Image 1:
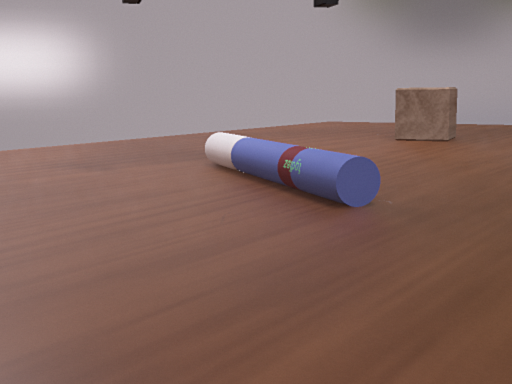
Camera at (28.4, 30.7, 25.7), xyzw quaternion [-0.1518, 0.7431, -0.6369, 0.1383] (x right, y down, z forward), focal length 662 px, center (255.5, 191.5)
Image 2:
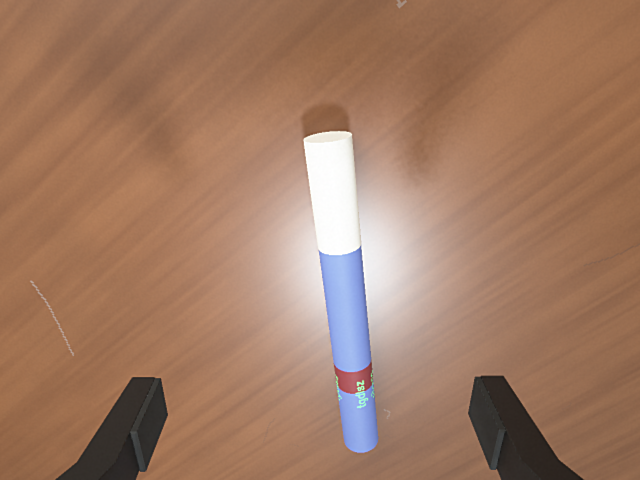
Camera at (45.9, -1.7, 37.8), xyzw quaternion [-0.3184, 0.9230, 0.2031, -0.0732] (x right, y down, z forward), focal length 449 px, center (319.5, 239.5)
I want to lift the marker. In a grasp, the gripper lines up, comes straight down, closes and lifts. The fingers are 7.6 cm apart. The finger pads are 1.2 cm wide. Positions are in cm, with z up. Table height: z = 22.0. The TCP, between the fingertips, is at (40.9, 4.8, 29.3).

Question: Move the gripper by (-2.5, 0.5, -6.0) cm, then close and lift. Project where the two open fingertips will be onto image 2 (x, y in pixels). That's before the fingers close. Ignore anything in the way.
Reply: (261, 320) and (457, 320)

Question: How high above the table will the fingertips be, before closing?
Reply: 1.4 cm

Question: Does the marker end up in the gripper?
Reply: No

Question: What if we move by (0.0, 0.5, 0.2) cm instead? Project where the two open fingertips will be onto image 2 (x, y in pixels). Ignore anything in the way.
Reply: (152, 413) and (458, 411)
